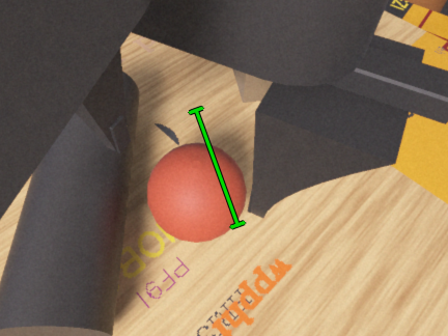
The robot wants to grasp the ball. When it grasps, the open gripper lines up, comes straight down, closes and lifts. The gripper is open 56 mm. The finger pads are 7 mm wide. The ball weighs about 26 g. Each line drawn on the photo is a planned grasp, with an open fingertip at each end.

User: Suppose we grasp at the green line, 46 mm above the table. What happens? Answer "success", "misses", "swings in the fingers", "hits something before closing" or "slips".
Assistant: misses
